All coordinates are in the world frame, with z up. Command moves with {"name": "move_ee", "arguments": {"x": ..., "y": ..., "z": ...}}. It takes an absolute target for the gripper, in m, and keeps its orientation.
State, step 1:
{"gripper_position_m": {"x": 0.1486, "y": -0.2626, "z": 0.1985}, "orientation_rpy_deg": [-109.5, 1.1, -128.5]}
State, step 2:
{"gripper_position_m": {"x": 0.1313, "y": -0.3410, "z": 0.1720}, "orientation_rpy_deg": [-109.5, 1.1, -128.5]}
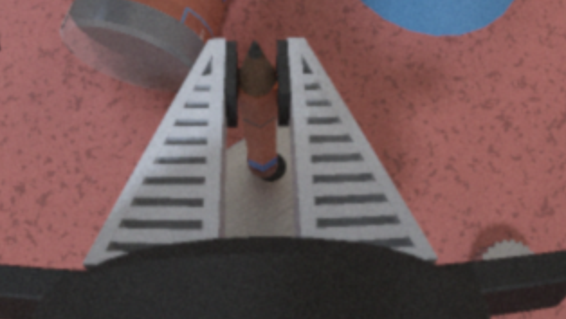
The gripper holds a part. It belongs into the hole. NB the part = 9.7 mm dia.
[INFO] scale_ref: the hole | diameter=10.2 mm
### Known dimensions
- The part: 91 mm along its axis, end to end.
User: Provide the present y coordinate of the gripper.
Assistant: -0.3410
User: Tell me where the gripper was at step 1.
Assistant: {"x": 0.1486, "y": -0.2626, "z": 0.1985}
